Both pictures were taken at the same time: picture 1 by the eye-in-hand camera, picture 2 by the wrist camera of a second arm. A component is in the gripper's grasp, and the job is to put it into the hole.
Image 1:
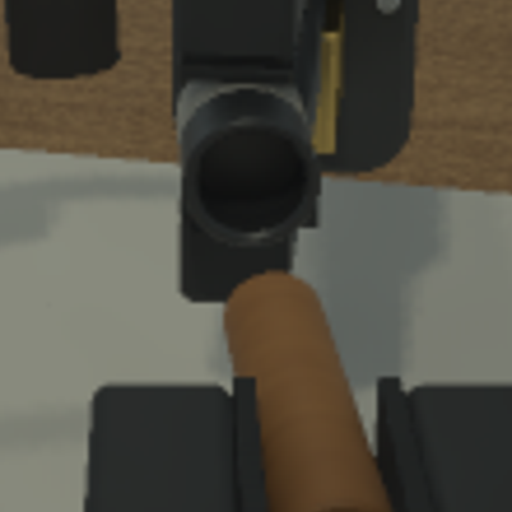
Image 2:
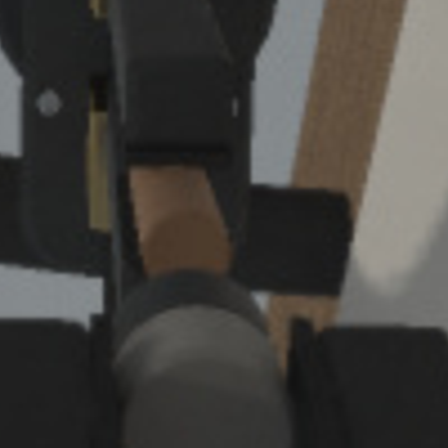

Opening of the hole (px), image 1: (251, 184)
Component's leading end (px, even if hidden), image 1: (272, 315)
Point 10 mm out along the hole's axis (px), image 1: (258, 217)
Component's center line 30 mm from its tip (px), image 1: (314, 463)
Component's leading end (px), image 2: (186, 253)
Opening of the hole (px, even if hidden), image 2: (188, 344)
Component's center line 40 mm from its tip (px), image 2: (168, 180)
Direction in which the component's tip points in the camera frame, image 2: [-0.06, 0.17, -0.98]
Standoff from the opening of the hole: 31.4 mm
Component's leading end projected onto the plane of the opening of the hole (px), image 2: (207, 344)
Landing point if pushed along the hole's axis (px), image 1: (251, 199)
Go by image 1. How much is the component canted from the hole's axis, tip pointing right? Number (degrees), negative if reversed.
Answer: -2.6
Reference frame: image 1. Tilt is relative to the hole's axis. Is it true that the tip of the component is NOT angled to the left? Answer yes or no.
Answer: no
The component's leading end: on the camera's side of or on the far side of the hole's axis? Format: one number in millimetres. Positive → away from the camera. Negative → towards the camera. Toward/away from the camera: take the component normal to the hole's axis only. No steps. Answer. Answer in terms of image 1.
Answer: 2.0
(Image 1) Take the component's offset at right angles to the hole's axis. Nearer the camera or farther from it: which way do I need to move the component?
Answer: Nearer the camera.
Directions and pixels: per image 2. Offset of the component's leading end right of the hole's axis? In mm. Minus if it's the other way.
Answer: 2.0
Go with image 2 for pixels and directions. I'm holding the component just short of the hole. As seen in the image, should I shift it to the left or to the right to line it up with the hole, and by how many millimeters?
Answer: To the left, 2.0 mm
